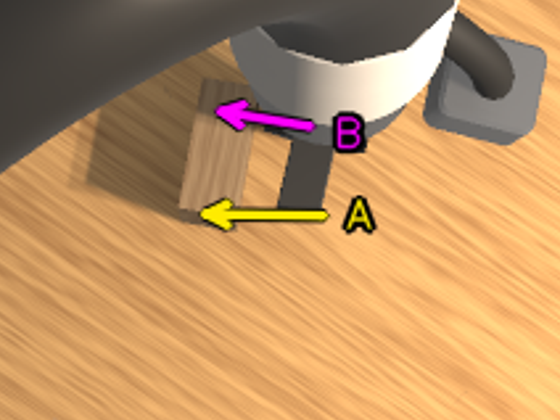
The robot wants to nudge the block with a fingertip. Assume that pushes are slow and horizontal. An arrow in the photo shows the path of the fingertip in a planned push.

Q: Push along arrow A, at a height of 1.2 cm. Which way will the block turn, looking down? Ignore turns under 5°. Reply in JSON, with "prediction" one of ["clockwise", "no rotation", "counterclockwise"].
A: {"prediction": "clockwise"}
